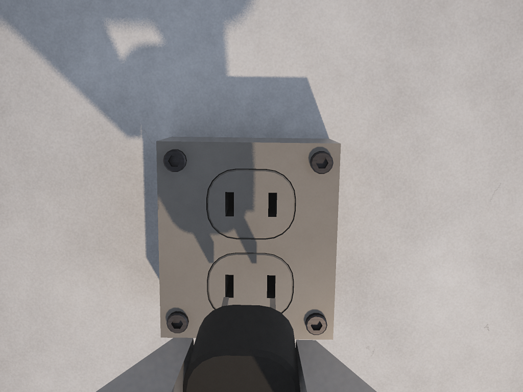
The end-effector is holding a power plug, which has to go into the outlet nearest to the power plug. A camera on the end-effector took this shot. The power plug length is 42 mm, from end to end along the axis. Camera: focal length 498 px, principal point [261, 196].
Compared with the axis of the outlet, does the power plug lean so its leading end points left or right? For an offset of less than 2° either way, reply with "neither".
neither
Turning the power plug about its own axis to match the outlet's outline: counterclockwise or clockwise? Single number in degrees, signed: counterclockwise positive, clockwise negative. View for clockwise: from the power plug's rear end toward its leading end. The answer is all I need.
0
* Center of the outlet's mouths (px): [250, 286]
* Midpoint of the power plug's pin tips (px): [249, 307]
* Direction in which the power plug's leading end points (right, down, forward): [0.01, -0.18, 0.98]
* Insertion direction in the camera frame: [0.00, -0.17, 0.99]
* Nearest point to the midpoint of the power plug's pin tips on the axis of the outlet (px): [249, 304]
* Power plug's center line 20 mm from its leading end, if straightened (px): [247, 341]
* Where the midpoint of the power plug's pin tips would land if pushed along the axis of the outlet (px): [250, 289]
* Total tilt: 1°
